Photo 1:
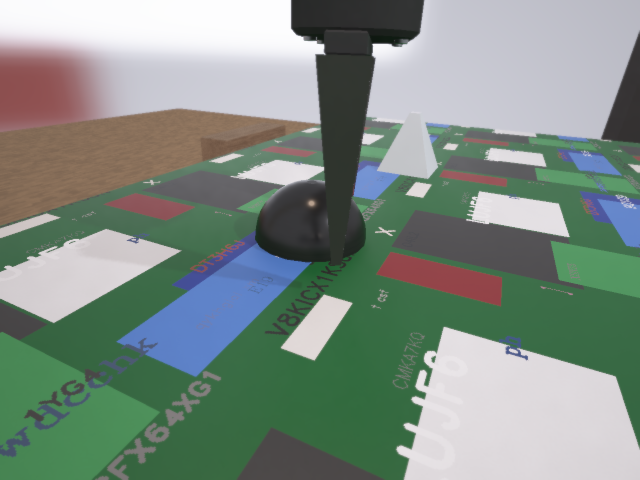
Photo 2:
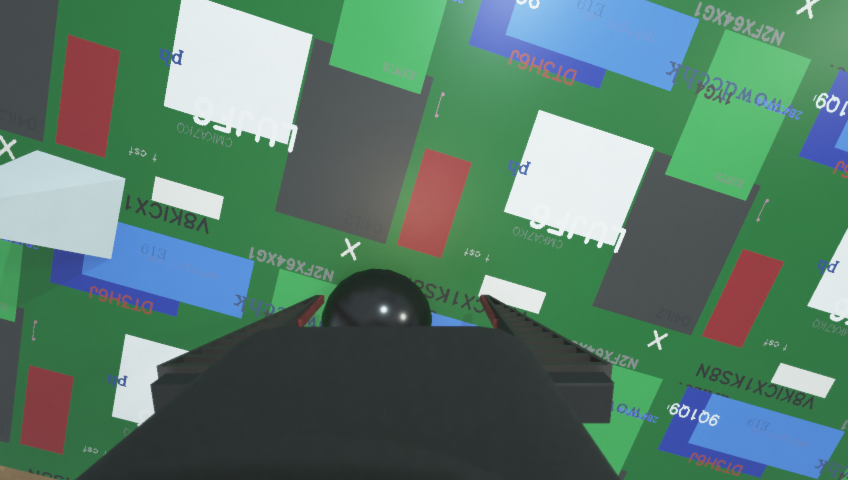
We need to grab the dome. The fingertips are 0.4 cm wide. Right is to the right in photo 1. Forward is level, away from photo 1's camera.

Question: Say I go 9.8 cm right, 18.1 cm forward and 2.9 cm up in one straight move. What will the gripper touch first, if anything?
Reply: The pyramid
